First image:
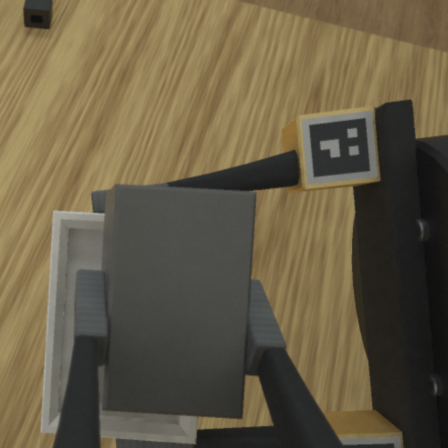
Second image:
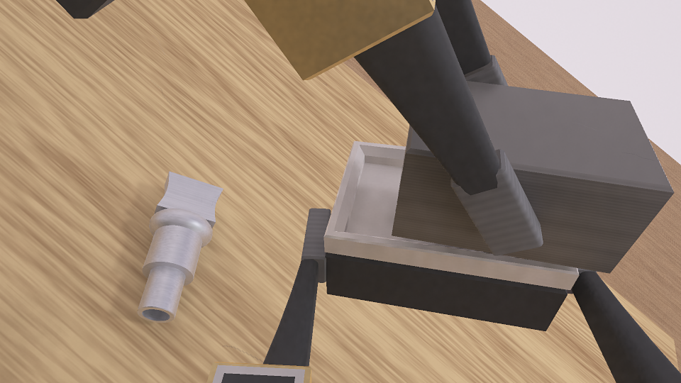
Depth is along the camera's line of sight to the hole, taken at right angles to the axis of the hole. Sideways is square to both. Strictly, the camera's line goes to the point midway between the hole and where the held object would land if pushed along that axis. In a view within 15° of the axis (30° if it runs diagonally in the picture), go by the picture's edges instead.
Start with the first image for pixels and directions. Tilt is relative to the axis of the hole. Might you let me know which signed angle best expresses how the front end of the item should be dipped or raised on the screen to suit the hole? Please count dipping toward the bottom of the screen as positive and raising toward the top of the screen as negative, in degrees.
-2°
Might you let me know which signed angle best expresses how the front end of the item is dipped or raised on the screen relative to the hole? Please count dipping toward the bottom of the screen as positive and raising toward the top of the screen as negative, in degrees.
+2°
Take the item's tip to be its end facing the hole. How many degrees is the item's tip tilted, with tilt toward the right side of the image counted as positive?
-2°
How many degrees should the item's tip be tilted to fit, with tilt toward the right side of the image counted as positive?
2°
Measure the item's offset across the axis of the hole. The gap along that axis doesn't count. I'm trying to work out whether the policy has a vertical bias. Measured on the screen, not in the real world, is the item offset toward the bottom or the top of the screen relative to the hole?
Top
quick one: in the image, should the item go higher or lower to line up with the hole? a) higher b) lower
b
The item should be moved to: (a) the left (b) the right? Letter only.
a
